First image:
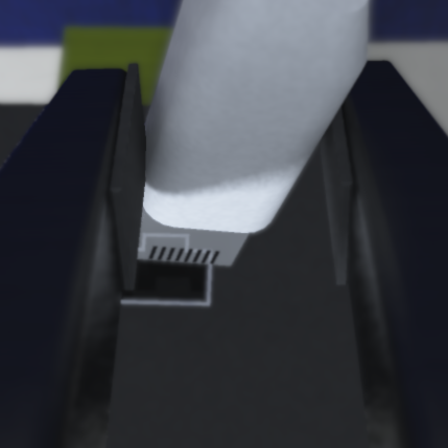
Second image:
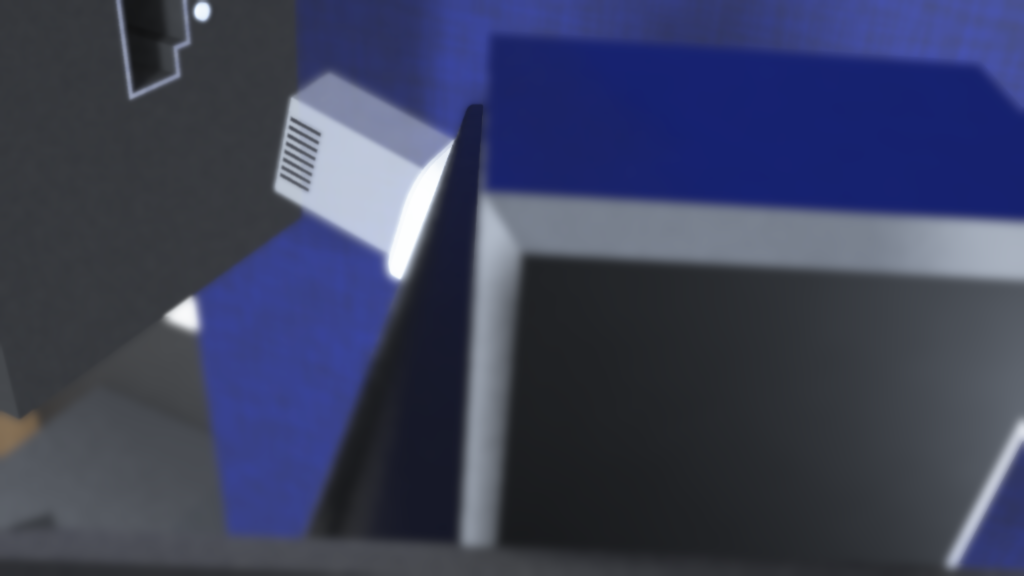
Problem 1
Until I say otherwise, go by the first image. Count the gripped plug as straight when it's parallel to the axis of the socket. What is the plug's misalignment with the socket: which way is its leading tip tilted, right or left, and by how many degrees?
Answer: Left, 15 degrees
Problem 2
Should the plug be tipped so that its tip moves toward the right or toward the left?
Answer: Its tip should move toward the right.
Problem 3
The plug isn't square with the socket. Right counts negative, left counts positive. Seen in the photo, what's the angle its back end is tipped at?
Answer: -15°
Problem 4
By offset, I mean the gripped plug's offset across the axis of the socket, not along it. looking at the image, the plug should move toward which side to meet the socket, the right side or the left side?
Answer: the left side
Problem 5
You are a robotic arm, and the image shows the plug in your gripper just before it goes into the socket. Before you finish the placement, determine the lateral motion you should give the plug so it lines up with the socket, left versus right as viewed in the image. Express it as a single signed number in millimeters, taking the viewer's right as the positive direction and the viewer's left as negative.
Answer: -3.0 mm
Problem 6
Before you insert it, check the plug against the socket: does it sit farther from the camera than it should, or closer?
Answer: Closer
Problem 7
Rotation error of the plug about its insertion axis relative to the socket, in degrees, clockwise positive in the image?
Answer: -3
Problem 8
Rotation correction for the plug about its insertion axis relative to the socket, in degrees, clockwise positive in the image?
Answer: +3
